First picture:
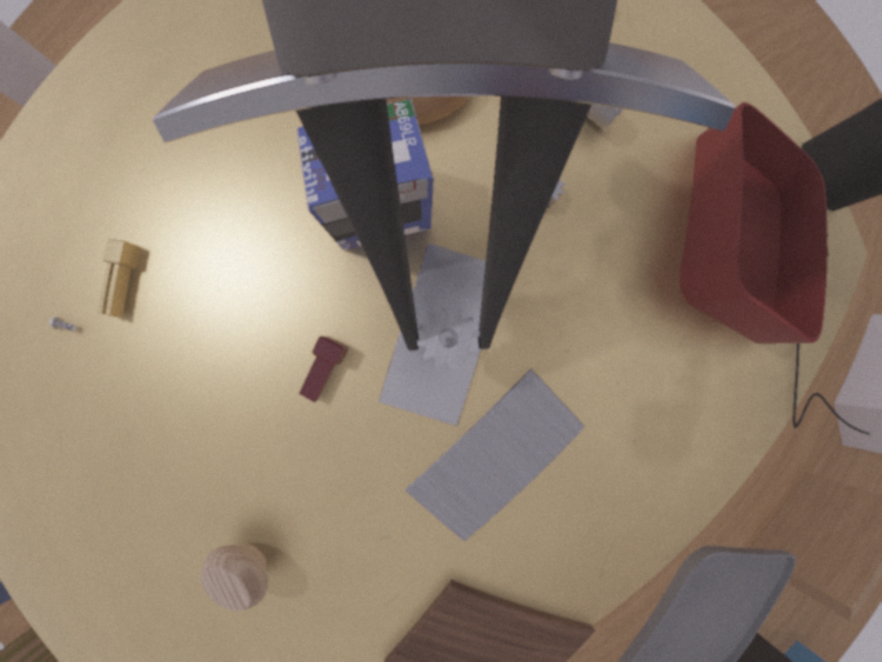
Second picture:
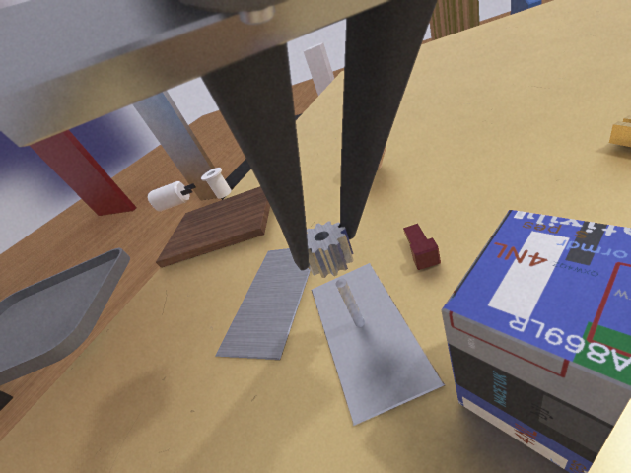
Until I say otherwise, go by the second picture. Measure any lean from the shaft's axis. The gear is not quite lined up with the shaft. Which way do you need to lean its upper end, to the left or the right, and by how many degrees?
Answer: To the left, 3°
